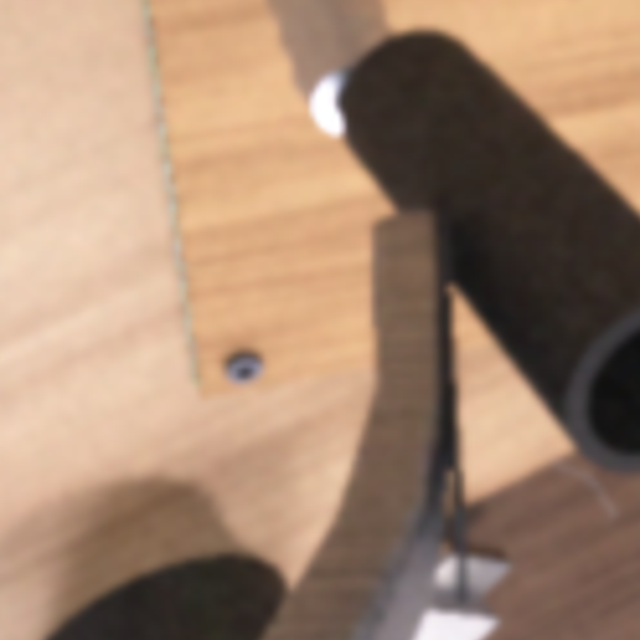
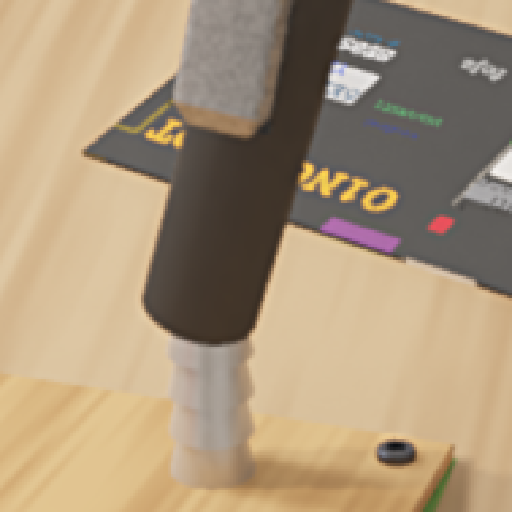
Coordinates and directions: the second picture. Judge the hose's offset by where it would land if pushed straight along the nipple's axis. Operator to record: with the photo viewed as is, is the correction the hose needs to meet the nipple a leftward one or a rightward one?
Rightward

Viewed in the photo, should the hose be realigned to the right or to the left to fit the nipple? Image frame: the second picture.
Right

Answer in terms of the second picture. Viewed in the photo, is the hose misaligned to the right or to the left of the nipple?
Left

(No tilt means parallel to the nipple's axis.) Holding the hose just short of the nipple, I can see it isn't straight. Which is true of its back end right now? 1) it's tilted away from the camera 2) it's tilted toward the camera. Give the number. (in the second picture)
2

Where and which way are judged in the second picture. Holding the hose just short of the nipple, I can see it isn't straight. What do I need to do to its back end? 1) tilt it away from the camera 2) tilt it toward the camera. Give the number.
1

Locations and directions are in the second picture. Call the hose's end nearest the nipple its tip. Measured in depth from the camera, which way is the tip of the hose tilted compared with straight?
Away from the camera

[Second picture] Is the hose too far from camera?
No

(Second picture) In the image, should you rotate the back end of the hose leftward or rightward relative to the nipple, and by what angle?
Leftward, 13.9°
